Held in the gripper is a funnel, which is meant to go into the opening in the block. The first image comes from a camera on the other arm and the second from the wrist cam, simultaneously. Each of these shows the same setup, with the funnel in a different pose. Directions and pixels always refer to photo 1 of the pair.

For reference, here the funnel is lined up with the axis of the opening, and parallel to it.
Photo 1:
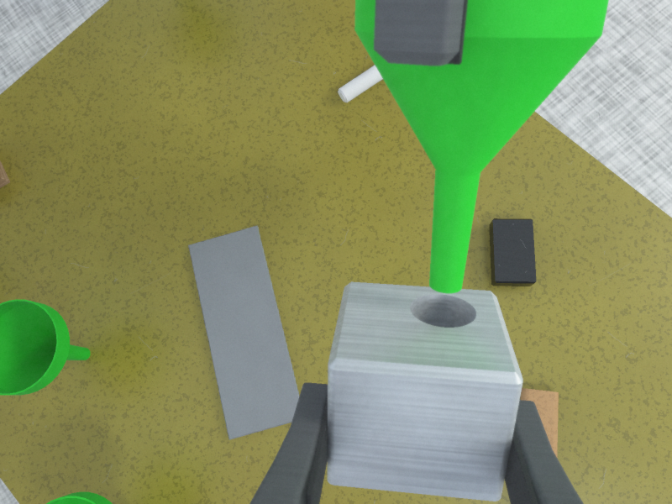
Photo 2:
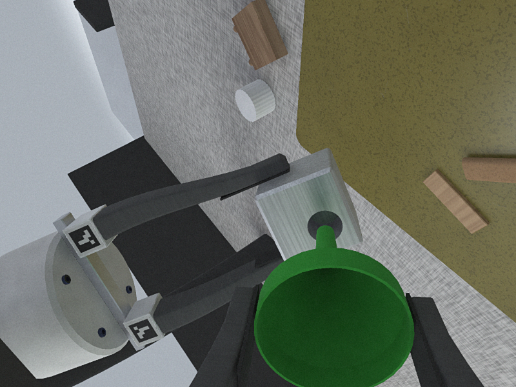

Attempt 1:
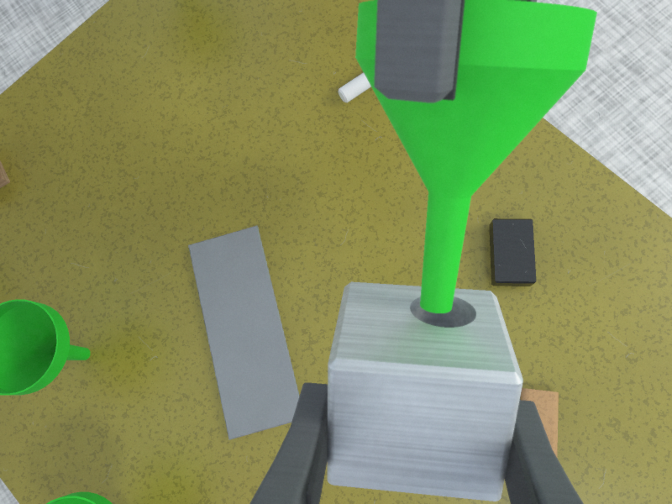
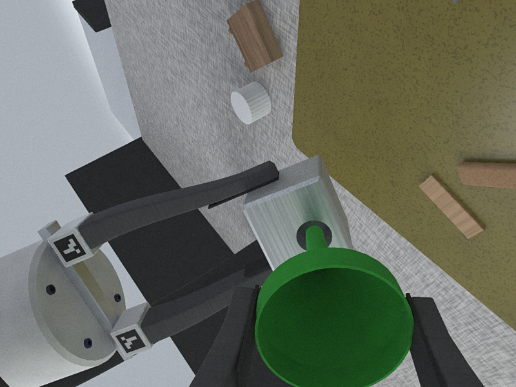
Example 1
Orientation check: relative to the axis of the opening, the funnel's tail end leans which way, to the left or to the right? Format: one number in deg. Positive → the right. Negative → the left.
1
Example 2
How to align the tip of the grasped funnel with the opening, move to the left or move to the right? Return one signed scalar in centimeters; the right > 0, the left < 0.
0.17
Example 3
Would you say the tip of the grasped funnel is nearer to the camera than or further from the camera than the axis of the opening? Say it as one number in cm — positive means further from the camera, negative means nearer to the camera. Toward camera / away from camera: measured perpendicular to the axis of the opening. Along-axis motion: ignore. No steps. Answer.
0.06
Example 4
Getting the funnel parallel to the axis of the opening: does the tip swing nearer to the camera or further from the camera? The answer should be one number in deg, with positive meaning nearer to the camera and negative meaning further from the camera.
-4
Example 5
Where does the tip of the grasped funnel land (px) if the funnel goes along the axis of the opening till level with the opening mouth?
(435, 307)
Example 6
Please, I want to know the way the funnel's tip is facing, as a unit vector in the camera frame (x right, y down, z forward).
[-0.05, 0.94, 0.34]

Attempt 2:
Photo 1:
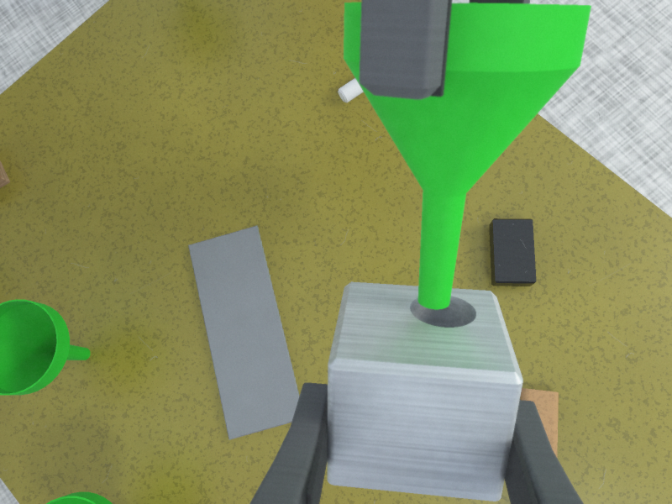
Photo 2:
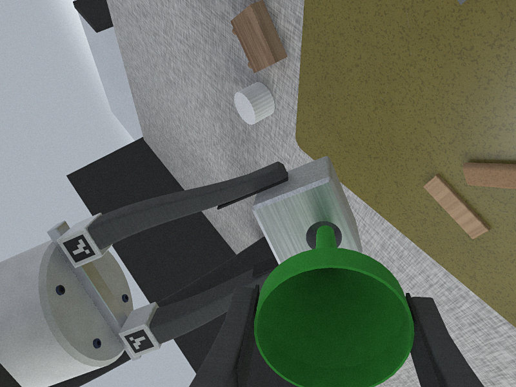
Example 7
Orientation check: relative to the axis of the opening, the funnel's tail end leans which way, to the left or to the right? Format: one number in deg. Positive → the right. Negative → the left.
0
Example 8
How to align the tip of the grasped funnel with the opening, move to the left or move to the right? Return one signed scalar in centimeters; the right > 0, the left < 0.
0.23
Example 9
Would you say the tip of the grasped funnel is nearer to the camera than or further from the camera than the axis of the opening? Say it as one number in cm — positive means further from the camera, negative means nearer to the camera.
0.13
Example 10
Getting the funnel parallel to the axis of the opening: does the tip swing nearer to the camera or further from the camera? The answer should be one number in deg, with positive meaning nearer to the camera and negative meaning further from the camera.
0
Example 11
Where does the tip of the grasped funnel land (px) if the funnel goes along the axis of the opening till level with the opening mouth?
(433, 306)
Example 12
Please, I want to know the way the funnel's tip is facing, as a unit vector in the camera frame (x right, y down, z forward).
[-0.01, 0.91, 0.41]
